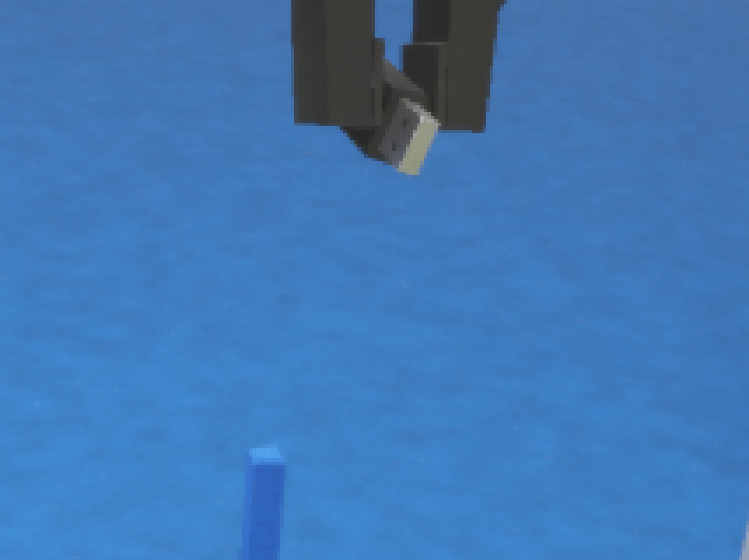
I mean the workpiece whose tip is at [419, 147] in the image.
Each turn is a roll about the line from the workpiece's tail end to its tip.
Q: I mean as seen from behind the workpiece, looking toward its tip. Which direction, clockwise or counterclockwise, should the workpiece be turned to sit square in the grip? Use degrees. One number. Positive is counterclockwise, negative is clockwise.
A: -15
